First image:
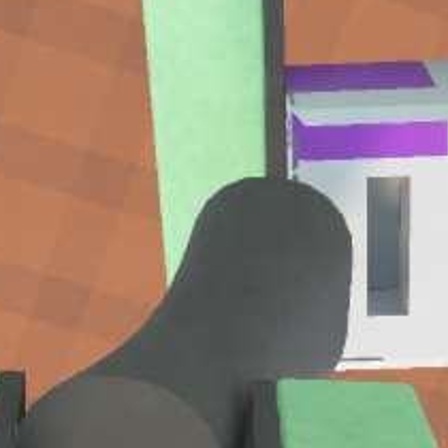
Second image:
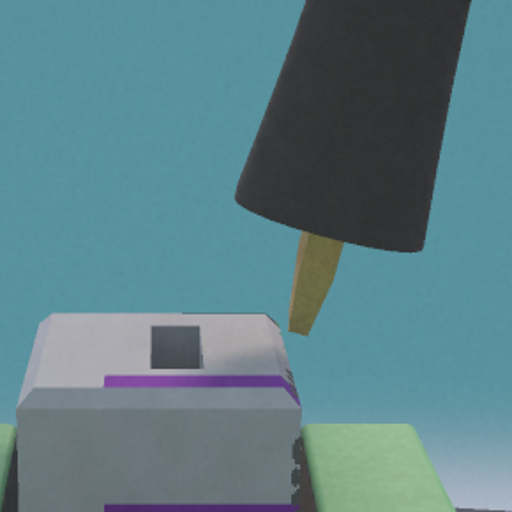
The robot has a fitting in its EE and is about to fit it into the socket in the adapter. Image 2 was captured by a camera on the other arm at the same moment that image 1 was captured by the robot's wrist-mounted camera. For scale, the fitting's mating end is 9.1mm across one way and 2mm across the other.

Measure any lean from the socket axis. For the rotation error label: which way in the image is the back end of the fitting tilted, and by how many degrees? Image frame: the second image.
Right, 14°

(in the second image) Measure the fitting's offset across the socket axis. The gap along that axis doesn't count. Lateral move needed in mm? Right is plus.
-7.1 mm

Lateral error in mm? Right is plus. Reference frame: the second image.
7.1 mm

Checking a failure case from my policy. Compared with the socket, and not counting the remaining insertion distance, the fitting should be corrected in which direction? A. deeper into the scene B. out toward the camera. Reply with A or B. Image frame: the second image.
B
